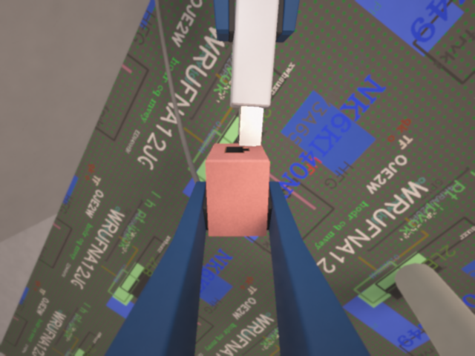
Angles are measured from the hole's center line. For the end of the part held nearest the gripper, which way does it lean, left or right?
right

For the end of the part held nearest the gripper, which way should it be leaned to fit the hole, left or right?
left

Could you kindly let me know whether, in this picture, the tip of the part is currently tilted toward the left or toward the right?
The tip is tilted toward the left.

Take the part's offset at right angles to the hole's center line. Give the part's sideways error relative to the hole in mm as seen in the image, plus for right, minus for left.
+4.8 mm

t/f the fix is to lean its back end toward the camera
true
